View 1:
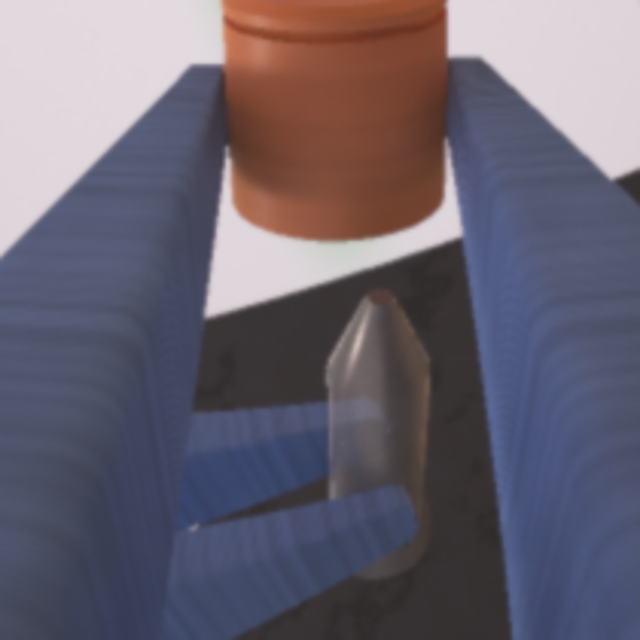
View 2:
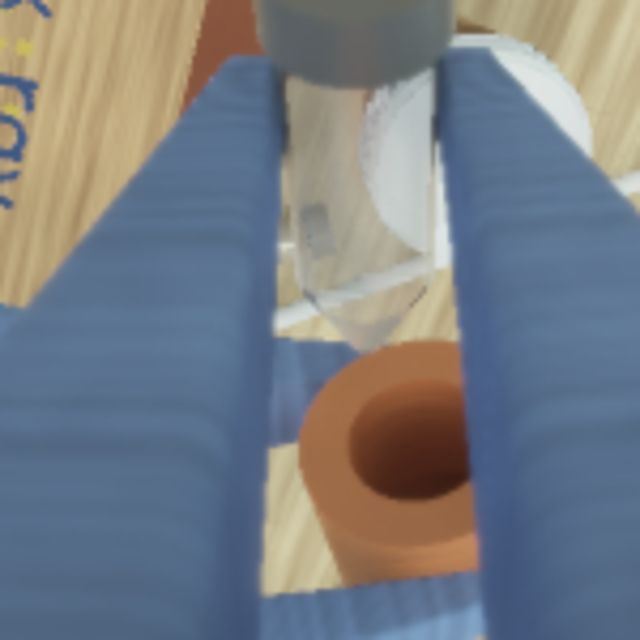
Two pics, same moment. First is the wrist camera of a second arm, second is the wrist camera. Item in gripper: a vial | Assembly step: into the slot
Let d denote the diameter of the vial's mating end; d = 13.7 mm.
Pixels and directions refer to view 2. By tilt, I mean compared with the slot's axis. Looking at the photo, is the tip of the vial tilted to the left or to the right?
To the left.

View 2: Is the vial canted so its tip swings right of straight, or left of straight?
Left

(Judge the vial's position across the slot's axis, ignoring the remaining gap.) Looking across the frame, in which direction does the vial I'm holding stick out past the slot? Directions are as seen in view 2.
To the left.

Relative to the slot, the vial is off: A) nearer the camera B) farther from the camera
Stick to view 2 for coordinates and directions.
B

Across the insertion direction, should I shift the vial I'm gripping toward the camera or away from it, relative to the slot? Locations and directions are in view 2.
I should shift it toward the camera.
